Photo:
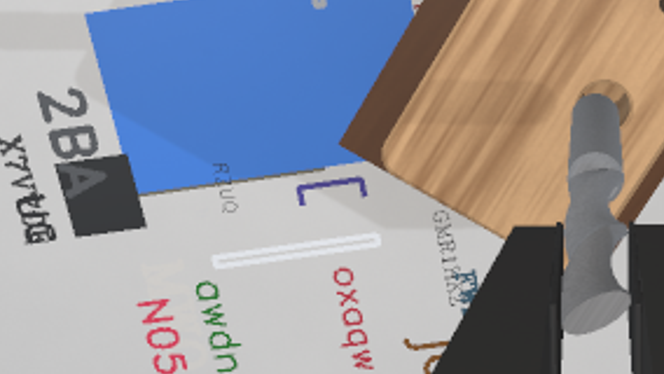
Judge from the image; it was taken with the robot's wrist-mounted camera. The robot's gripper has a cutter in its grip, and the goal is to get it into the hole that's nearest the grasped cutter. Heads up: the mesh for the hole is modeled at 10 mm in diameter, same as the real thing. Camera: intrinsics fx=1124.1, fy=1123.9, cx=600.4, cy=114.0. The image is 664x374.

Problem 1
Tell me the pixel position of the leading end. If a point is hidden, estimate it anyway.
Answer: [595, 115]
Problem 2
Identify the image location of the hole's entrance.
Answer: [604, 108]
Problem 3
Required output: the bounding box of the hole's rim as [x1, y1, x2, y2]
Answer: [578, 83, 630, 132]
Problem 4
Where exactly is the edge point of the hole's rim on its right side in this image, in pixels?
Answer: [630, 107]
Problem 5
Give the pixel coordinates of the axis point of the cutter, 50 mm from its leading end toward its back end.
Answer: [595, 207]
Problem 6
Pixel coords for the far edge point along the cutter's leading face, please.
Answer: [595, 133]
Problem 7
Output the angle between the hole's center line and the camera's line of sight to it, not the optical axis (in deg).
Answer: 15 degrees
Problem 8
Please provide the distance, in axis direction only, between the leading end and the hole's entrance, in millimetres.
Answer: 7.8 mm
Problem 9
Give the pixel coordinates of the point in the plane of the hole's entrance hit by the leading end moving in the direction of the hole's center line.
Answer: [595, 104]
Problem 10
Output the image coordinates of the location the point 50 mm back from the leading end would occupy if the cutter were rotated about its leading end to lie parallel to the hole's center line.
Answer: [595, 207]
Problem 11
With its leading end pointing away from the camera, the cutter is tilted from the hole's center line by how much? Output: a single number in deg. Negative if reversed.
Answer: 0
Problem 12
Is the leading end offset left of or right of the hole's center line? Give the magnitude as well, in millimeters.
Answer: left, 1.8 mm
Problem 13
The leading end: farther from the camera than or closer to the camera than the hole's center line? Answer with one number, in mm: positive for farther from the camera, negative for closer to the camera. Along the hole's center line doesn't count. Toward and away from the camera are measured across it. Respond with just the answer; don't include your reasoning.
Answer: -0.8
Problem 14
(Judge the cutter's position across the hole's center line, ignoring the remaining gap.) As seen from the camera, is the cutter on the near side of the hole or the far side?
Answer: near
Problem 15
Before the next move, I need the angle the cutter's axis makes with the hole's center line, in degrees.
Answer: 0 degrees
